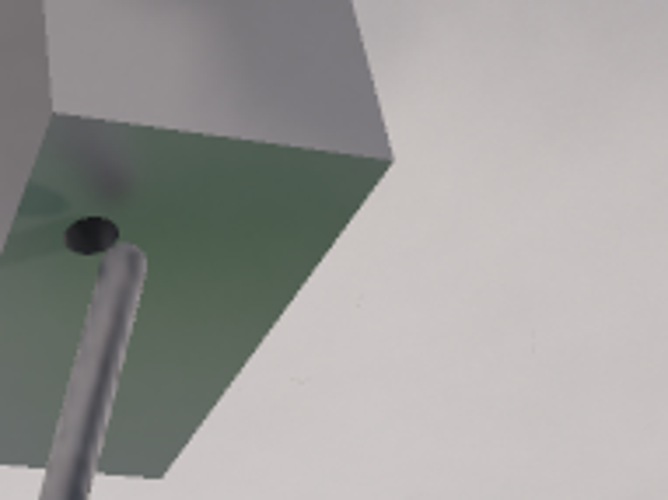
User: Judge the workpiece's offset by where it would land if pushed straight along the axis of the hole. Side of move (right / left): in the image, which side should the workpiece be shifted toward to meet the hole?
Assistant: Left
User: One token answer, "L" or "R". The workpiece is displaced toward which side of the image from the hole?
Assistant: R
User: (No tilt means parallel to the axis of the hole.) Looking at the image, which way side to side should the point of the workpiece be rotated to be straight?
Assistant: Left
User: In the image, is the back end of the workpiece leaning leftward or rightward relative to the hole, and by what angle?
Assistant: Leftward, 18°
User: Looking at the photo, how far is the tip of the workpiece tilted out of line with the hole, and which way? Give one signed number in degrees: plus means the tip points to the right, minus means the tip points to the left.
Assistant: 18°
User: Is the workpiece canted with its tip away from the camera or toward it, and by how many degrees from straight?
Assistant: Tip toward the camera, 9°
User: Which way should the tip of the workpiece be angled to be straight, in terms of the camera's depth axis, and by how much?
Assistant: Away from the camera, 9°
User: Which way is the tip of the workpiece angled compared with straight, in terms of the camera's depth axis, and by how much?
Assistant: Toward the camera, 9°
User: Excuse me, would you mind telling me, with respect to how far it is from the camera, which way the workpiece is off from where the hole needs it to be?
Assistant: Too near the camera
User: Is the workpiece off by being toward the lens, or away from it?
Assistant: Toward the lens, 2 mm.
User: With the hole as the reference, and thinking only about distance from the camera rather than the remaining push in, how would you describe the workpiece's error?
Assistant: Closer to the camera than the target
